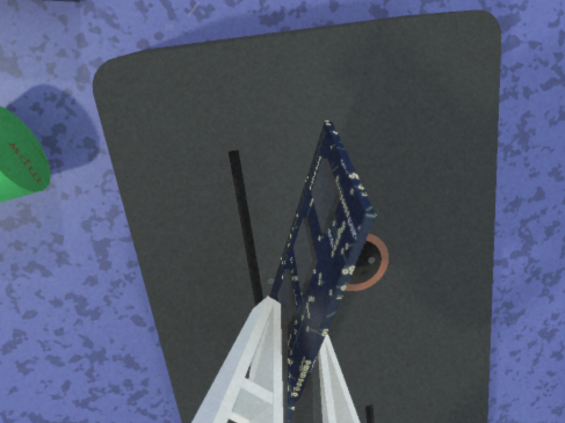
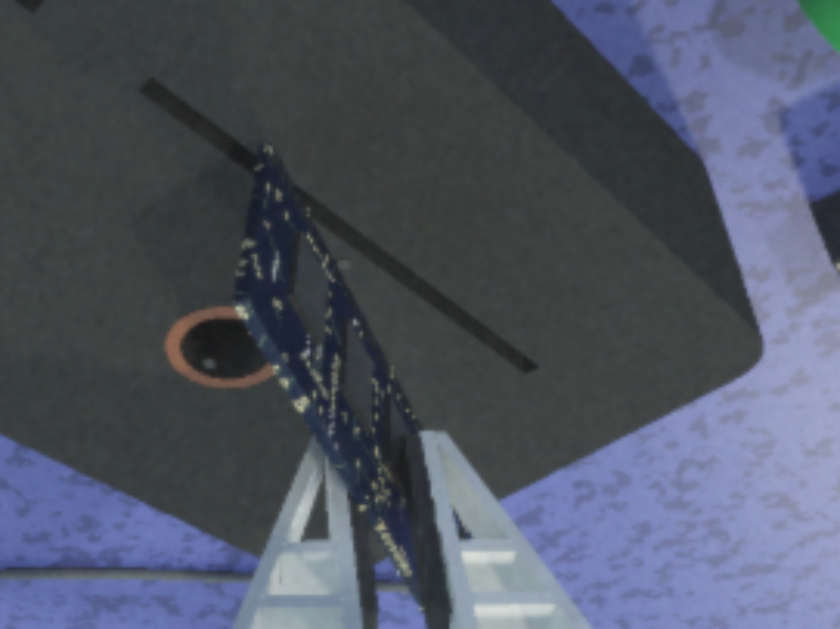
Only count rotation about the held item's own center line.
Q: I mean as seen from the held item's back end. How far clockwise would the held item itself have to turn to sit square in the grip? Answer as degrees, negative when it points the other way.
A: 27.0

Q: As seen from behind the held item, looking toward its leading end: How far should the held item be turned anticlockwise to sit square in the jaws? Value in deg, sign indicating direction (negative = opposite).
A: -27.0

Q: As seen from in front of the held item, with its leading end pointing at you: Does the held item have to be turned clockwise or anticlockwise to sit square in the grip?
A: Anticlockwise
